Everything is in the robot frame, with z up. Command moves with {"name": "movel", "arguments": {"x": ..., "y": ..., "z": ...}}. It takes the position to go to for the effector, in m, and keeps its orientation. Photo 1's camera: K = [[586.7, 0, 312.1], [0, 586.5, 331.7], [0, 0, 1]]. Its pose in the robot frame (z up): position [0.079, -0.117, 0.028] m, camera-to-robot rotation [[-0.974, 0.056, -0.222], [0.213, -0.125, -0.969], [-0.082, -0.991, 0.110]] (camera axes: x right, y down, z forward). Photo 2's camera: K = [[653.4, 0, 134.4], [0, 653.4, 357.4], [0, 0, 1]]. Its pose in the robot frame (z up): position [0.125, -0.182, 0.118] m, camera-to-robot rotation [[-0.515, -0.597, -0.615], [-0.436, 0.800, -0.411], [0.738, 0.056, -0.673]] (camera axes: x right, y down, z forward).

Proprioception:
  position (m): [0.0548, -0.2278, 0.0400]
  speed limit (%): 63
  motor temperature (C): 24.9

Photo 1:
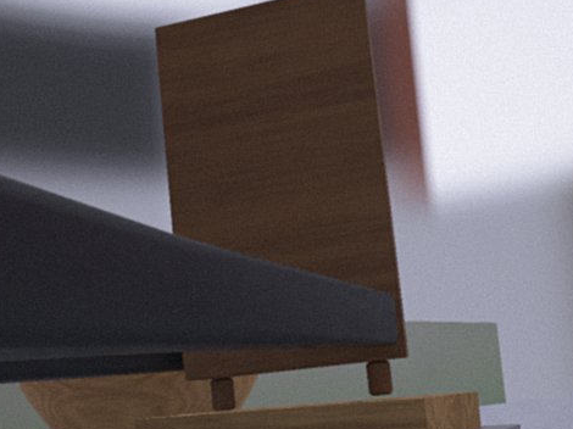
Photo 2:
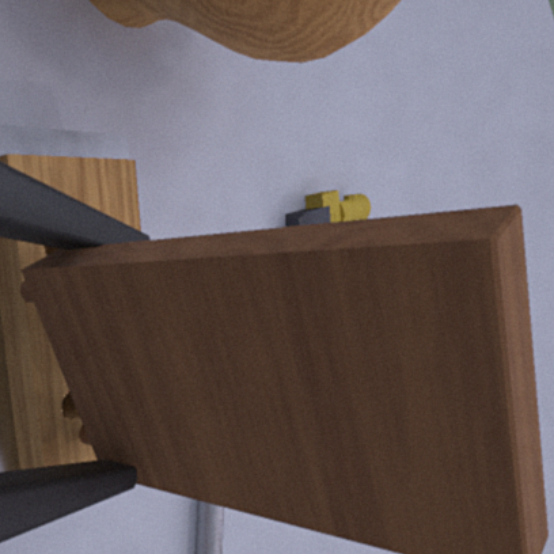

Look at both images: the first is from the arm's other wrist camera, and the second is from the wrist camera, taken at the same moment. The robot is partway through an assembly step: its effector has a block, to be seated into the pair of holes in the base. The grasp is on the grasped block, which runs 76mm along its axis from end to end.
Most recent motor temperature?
24.9 C
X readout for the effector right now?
0.0548
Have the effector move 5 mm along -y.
{"name": "movel", "arguments": {"x": 0.0548, "y": -0.2328, "z": 0.0400}}
